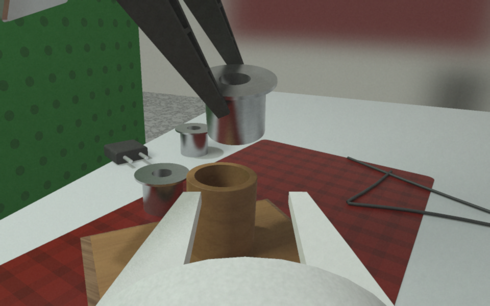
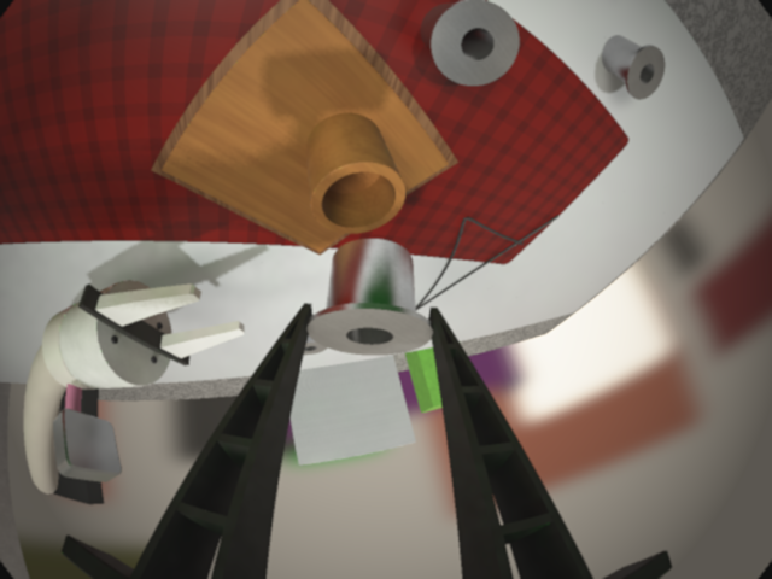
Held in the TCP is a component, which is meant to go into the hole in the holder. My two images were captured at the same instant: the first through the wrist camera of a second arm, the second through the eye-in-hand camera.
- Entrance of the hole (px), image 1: (222,175)
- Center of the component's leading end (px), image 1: (236,129)
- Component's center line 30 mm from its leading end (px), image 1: (234,82)
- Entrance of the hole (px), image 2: (359,202)
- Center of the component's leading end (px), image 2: (372,264)
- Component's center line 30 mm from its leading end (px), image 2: (370,330)
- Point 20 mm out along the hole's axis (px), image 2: (367,233)
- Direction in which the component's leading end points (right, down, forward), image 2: [0.01, -0.86, 0.50]
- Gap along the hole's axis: 30.7 mm
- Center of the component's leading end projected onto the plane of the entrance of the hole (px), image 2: (359,214)
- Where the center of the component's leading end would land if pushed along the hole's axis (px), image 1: (234,176)

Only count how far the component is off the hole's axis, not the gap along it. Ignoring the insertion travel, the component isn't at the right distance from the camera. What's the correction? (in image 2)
Bring it closer to the camera.

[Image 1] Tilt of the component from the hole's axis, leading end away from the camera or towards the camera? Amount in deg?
Away, 14°
